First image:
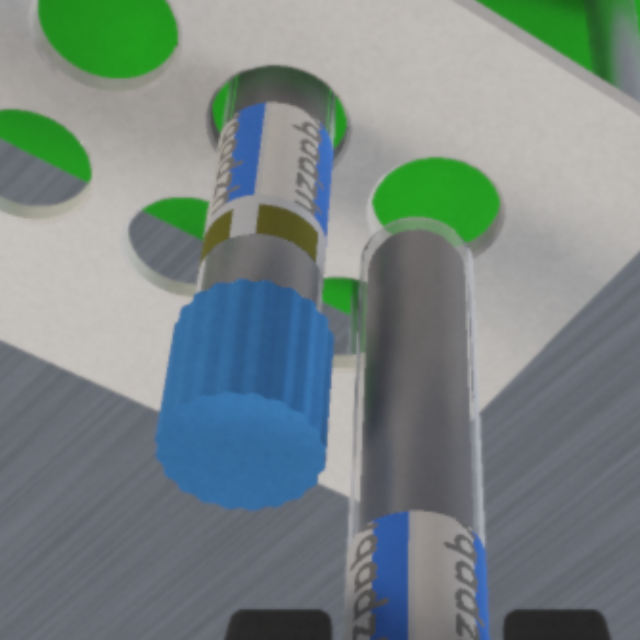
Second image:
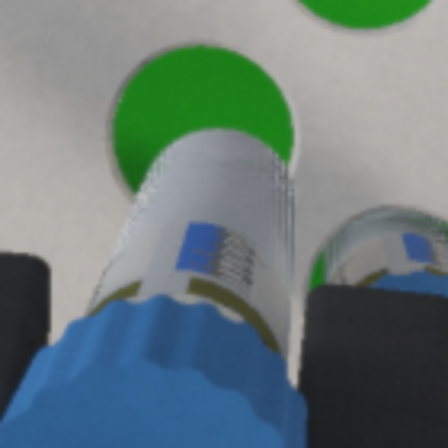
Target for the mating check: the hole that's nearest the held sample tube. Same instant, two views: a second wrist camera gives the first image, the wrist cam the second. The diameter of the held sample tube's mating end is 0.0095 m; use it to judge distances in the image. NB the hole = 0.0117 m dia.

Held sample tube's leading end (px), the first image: (416, 259)
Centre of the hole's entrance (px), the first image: (436, 213)
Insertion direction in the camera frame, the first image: [0.01, -0.74, 0.68]
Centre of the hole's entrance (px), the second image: (202, 138)
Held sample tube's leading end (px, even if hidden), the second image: (219, 205)
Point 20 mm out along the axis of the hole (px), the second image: (190, 173)
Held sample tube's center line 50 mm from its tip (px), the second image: (171, 397)
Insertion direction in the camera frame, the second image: [0.03, -0.21, 0.98]
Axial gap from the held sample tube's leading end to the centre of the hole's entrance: 9.9 mm
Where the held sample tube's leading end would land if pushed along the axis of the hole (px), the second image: (223, 186)
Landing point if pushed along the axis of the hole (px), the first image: (417, 187)
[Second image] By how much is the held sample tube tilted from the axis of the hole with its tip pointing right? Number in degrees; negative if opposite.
1
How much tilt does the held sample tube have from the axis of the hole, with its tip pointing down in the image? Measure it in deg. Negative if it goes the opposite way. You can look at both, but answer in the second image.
-2
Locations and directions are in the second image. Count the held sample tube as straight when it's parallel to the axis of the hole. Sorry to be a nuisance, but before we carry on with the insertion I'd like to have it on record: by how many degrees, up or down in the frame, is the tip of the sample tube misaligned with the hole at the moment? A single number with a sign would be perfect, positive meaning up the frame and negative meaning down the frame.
+2°
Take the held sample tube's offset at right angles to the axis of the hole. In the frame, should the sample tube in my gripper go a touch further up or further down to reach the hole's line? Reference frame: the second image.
up
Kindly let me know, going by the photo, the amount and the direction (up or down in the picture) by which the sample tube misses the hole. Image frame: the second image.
Down, 3.0 mm
